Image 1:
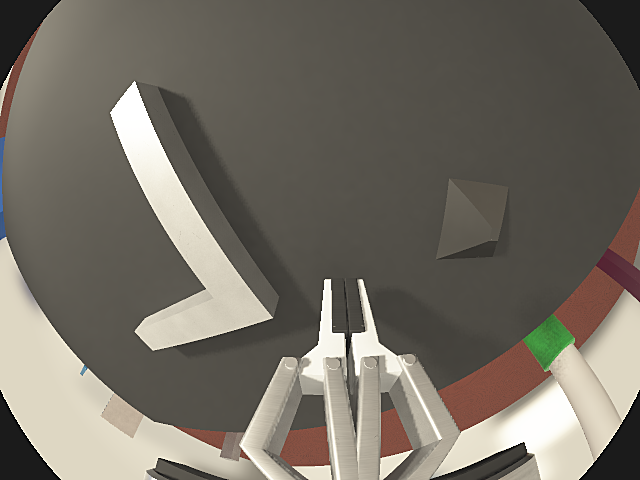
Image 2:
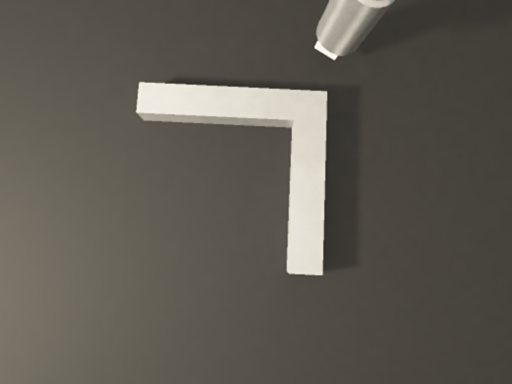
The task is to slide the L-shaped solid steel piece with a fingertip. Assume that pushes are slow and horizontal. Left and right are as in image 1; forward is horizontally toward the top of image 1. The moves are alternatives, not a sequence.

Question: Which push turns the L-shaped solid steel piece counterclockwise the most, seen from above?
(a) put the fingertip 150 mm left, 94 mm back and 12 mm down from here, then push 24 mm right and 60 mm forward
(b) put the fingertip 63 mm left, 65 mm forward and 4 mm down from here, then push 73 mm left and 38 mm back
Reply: (b)

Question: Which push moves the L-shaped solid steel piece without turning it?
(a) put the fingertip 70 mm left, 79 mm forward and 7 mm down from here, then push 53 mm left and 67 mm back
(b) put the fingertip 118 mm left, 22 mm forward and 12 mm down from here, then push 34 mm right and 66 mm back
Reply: (b)

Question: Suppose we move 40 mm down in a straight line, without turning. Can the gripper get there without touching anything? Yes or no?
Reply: No

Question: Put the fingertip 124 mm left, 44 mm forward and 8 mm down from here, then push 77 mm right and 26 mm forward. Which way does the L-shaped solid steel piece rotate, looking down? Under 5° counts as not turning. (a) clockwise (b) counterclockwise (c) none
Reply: a

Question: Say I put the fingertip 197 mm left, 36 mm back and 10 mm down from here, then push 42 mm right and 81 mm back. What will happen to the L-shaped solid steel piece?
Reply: It slides, and turns counterclockwise by about 30° (seen from above).

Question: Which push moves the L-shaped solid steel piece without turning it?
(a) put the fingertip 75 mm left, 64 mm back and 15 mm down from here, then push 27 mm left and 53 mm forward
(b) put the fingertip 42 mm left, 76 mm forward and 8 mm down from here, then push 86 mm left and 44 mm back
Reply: (a)

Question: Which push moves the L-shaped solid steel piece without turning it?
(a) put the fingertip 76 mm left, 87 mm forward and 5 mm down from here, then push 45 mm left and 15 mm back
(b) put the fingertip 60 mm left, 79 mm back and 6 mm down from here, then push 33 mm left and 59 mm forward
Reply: (b)
